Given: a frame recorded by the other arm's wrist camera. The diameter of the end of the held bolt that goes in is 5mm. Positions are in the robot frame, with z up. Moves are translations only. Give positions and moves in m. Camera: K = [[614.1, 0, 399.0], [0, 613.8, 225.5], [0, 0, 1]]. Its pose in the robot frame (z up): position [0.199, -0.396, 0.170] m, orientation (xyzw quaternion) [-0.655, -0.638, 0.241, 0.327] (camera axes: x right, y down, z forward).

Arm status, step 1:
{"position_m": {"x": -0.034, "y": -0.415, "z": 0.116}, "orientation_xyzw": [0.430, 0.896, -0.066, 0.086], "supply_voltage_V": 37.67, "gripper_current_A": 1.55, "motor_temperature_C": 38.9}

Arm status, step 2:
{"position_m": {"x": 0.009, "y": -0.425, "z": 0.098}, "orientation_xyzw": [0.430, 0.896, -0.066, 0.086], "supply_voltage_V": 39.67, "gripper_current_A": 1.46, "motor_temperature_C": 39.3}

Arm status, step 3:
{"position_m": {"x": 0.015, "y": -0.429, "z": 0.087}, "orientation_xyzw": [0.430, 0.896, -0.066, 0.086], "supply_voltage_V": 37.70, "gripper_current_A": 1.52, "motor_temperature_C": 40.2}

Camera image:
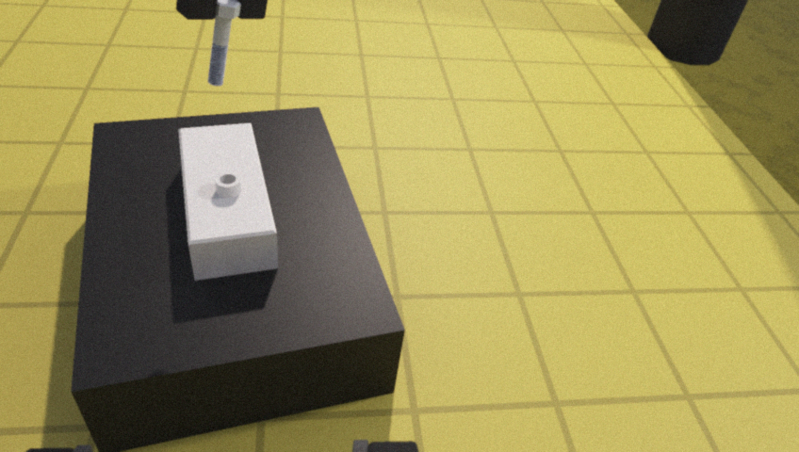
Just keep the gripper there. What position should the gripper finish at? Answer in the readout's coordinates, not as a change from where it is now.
{"x": 0.015, "y": -0.429, "z": 0.087}
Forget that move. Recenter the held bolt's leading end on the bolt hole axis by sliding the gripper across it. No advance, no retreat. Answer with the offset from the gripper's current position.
{"x": 0.001, "y": 0.001, "z": 0.000}
